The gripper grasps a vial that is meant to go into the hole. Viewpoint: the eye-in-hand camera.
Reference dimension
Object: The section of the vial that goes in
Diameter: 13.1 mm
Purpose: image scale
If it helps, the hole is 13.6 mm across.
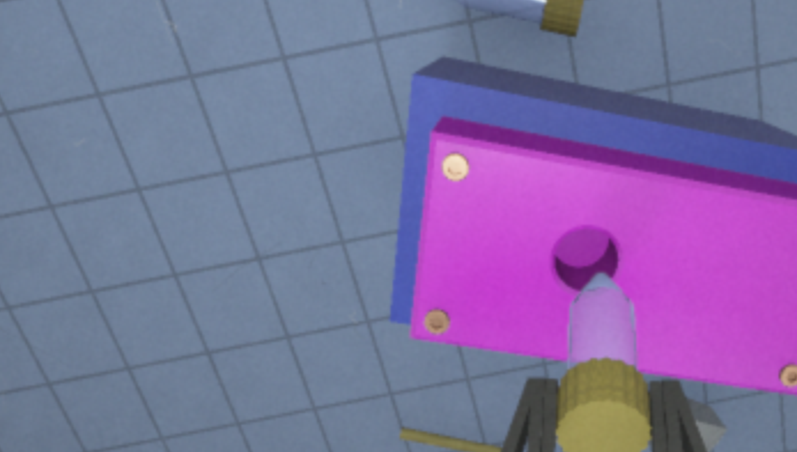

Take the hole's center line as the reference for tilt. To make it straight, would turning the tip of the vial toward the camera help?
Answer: No
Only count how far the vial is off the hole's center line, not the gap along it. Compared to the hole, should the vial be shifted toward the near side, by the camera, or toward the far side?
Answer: Toward the near side, 4 mm.
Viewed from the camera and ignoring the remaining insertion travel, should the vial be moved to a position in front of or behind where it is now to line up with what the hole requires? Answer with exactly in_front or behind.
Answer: in_front
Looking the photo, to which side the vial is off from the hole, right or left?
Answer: Right
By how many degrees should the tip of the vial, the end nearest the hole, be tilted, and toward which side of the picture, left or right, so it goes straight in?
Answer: 10° to the left
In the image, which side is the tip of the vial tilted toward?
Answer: Right
